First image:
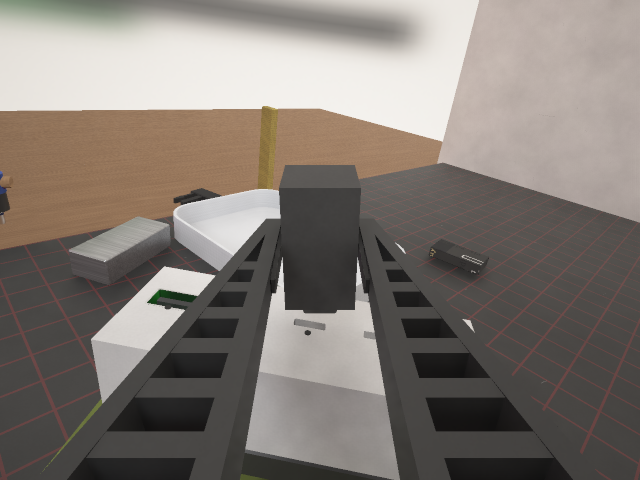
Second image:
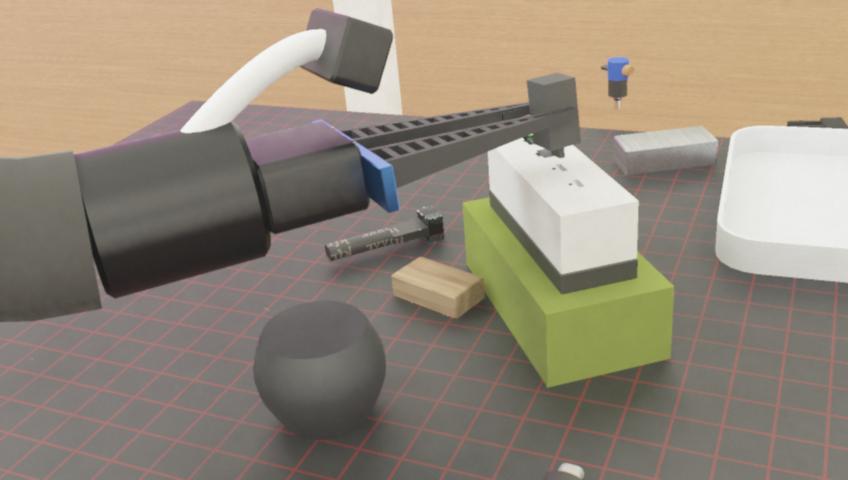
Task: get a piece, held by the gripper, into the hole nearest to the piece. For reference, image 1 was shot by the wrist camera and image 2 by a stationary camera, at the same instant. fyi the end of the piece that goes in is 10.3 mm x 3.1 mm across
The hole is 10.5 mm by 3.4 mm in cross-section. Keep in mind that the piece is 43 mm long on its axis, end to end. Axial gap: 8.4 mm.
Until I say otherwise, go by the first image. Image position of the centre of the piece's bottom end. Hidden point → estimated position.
(320, 310)

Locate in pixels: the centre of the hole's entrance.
(309, 324)

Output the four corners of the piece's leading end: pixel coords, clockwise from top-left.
(304, 307), (335, 307), (336, 313), (303, 313)

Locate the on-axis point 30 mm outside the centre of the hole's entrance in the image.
(321, 241)

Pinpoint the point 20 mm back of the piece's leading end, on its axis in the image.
(320, 253)

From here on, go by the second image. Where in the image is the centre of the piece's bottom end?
(558, 156)

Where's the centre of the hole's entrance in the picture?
(561, 167)

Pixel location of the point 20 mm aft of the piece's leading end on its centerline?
(554, 120)

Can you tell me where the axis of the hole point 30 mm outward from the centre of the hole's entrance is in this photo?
(560, 116)

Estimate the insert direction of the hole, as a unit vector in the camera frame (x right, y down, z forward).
[0.08, 0.88, 0.47]

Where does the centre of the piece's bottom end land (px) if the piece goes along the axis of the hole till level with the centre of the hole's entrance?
(558, 170)

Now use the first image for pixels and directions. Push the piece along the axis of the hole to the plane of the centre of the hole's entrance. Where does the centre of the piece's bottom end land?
(316, 331)

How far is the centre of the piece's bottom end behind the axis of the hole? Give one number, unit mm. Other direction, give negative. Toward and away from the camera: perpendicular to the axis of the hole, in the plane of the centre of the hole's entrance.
-3

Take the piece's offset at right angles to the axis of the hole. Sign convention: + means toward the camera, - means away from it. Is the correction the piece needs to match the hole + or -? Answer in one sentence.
The correction is -.

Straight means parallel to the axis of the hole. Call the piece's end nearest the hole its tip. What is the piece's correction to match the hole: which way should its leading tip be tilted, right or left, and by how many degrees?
Left, 7 degrees

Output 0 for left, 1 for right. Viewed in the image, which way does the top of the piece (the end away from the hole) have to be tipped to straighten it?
1

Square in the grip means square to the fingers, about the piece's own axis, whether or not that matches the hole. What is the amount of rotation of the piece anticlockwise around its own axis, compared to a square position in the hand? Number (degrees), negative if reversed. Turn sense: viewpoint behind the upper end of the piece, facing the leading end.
0

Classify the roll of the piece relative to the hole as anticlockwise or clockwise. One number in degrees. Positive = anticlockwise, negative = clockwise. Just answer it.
8

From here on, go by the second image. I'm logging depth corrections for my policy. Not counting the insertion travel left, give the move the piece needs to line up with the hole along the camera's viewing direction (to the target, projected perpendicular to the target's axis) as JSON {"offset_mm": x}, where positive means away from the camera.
{"offset_mm": 4}

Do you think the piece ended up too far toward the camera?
Yes

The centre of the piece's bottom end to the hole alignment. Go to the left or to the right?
right
